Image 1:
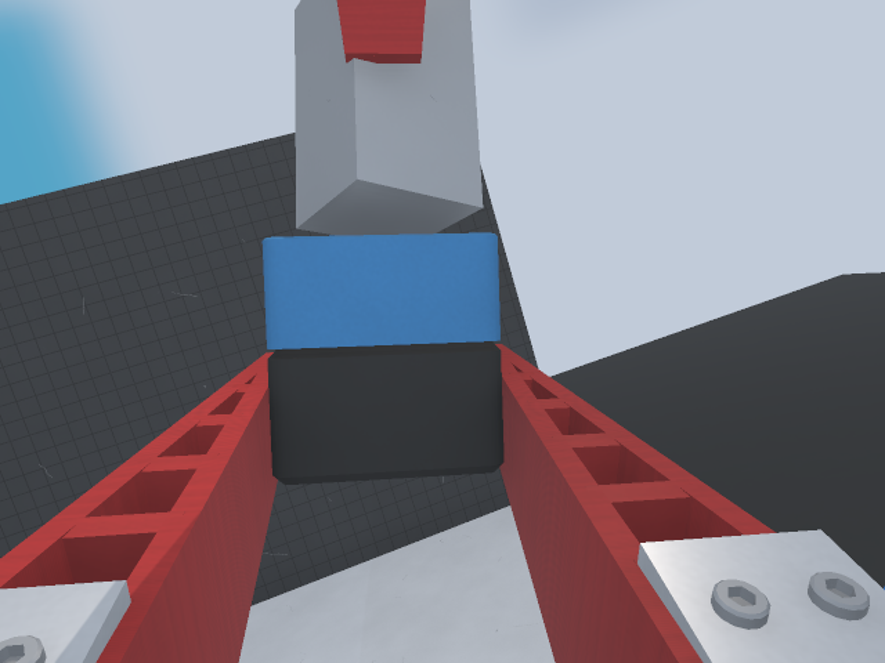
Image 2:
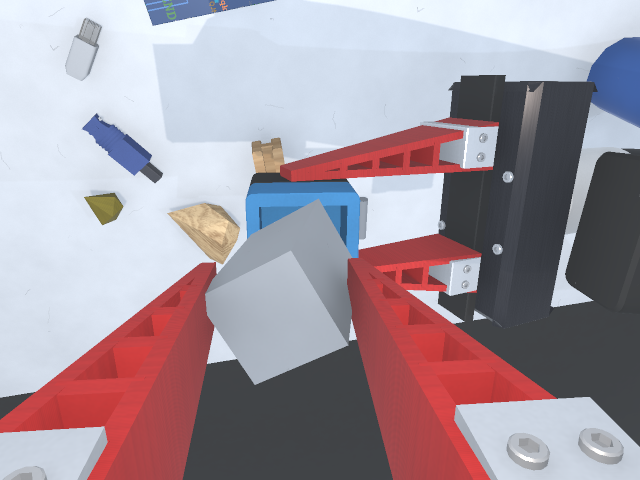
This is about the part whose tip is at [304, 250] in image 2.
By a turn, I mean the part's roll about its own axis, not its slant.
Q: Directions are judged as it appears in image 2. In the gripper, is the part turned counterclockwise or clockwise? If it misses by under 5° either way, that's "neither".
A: Counterclockwise
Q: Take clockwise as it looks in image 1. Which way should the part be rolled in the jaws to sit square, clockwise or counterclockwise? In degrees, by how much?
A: Counterclockwise, 30°
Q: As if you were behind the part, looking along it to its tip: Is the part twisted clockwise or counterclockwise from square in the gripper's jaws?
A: Counterclockwise
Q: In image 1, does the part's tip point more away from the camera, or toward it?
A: Toward
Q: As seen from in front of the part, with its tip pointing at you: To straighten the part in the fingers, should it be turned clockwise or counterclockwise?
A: Counterclockwise
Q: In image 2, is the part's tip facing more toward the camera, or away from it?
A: Away
